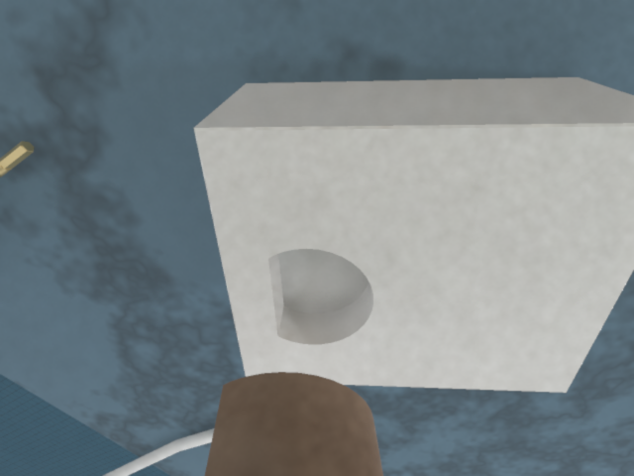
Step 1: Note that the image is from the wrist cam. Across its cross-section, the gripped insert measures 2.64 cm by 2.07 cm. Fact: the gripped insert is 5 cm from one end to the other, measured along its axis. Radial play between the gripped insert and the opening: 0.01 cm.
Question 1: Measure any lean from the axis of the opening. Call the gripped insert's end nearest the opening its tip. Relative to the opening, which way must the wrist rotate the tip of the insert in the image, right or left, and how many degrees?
Right, 5 degrees
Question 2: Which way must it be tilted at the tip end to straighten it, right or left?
right
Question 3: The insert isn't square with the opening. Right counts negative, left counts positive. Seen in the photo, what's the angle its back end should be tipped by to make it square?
5°
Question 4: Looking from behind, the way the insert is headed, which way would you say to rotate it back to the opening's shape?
Counterclockwise.
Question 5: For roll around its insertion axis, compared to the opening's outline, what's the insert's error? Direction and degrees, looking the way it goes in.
Clockwise 3°
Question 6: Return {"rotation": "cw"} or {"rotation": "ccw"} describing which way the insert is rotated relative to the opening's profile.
{"rotation": "cw"}
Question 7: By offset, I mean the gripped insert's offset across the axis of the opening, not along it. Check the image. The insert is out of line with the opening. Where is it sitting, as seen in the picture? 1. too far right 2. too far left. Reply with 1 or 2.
2
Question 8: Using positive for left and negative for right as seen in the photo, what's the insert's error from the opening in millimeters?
+2 mm
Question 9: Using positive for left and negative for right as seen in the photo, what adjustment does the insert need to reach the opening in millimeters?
-2 mm
